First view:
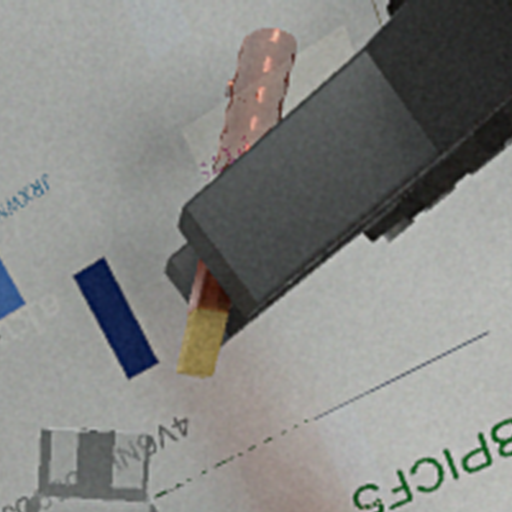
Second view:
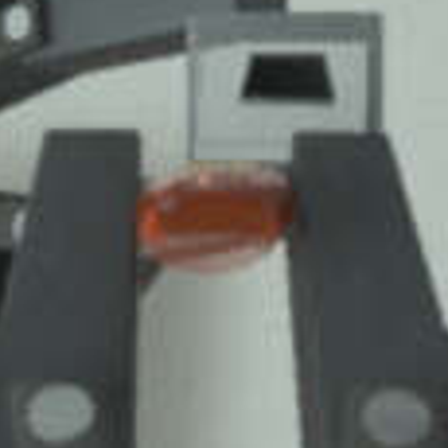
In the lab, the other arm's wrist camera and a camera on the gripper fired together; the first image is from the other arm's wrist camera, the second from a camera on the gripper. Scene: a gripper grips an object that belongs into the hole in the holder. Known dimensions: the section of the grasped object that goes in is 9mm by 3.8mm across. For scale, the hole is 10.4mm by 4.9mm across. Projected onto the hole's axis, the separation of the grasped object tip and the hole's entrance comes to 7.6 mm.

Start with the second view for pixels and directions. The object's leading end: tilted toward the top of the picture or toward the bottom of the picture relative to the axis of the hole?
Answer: Up

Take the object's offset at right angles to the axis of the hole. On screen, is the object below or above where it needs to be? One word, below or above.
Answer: below

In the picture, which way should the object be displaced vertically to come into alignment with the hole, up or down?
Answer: Up
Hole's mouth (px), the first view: (97, 430)
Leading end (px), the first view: (193, 374)
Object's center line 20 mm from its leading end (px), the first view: (231, 207)
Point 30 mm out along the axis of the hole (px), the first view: (111, 194)
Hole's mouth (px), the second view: (287, 75)
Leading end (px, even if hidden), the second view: (220, 181)
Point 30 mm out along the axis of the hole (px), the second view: (299, 30)
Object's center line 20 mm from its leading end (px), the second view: (215, 204)
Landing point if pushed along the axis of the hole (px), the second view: (222, 184)
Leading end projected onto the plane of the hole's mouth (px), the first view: (187, 436)
